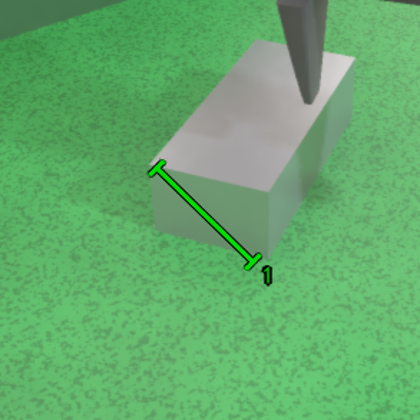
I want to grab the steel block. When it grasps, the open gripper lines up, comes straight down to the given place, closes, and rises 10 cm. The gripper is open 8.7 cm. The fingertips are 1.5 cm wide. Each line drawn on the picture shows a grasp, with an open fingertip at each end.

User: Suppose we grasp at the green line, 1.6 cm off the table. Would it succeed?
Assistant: No
